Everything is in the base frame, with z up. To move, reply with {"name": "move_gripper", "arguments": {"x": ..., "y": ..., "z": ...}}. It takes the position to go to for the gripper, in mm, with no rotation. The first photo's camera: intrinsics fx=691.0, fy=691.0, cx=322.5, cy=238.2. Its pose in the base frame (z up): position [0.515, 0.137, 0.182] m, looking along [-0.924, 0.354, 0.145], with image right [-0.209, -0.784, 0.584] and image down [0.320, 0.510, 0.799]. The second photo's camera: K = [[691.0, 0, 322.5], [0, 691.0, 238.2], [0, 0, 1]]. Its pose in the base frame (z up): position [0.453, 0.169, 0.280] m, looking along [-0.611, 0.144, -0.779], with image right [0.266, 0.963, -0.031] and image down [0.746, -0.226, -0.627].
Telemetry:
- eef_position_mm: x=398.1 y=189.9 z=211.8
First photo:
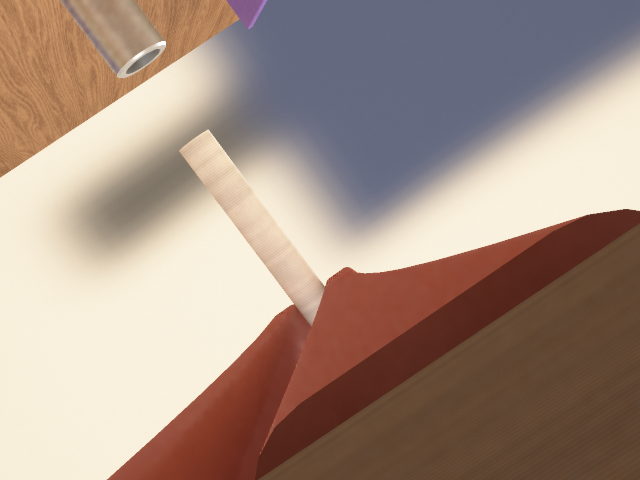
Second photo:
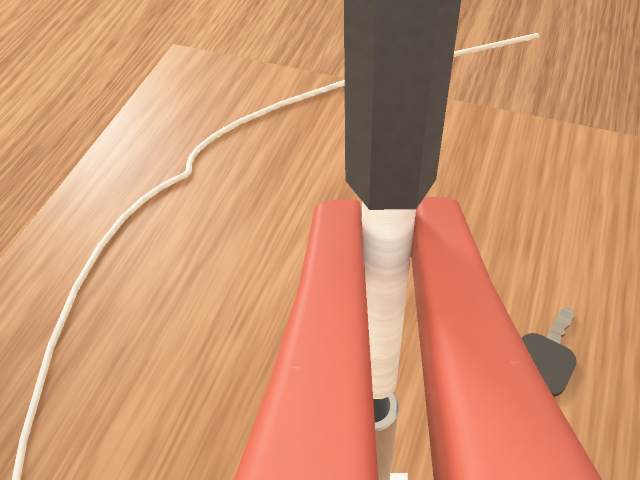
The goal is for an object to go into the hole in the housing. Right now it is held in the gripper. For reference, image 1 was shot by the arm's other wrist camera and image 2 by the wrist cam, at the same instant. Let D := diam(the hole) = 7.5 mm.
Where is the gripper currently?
x=398.1 y=189.9 z=211.8
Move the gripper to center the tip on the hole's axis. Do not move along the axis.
{"name": "move_gripper", "arguments": {"x": 394.4, "y": 190.3, "z": 211.8}}
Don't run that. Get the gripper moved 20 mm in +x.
{"name": "move_gripper", "arguments": {"x": 418.1, "y": 189.9, "z": 211.8}}
